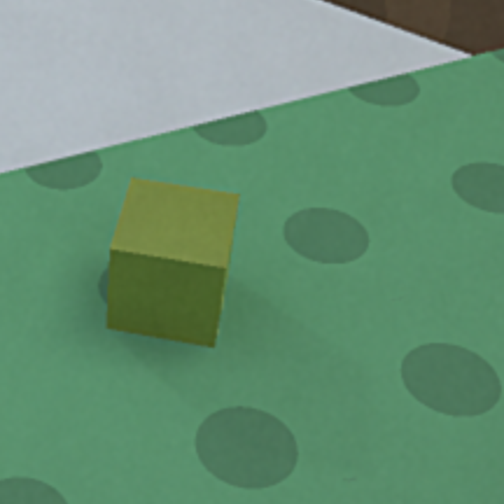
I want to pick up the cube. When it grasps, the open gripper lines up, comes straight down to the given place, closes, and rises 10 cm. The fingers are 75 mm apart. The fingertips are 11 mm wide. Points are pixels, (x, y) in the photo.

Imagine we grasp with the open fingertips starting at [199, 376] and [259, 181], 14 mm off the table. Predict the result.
It's held firmly, and lifts cleanly.
